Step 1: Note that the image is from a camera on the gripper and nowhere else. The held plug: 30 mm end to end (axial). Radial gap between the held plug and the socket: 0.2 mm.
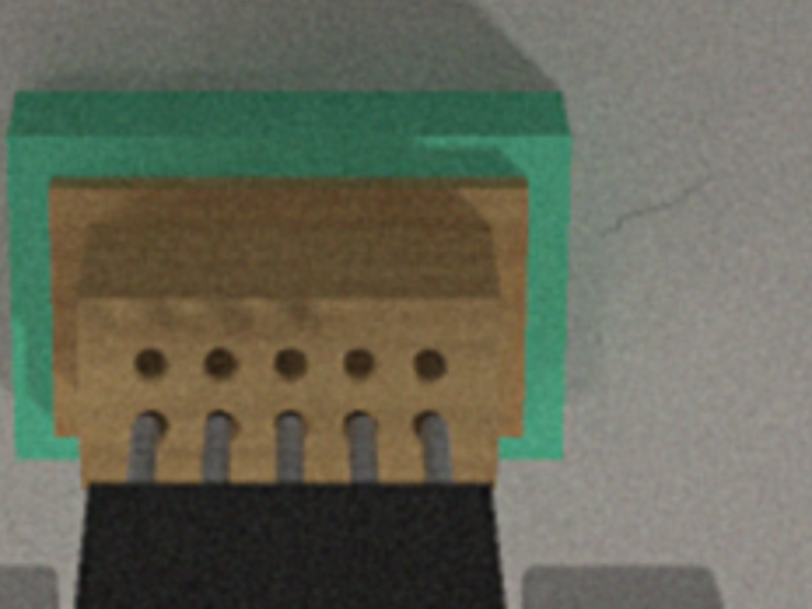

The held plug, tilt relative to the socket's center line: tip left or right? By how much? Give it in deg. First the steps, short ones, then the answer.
Tip at [289, 459]
10 mm back along its center line: [289, 596]
If it were straight, that would be at [289, 586]
The difference has a component of 0.0 px right
At about 22.19 px/mm, that's 0.0 / 22.19 = 0.0 mm
Its tail end leans asin(0.0 / 10) = 0° that way
=> 0 degrees
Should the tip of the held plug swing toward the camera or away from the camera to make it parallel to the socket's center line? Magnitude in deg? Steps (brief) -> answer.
If it were straight, the held plug would be seen about 33° from end-on
It's seen about 36° from end-on
Its tail end leans 36 - 33 = 3° away from the camera, so its tip points toward the camera
=> Away, 3 degrees
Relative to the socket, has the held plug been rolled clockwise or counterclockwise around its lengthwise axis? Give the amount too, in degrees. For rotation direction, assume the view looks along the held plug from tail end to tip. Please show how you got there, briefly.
Across its tip, its midline runs from [132, 459] to [447, 459]
Matched to the socket, that would run from [132, 459] to [447, 459]
So it's rolled about 0°
=> 0 degrees
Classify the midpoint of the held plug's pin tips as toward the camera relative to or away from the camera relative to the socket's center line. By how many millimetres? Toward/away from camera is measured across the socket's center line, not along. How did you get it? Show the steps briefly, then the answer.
Tip at [289, 459], socket at [288, 395]
Gap along the axis ≈ 5.4 mm
Pushed straight in, it lands at [289, 397]
Its miss has a component of 2.0 px away from the camera
Scale that way ≈ 17.61 px/mm
Offset = 2.0 / 17.61 = 0.1 mm
=> Away, 0.1 mm
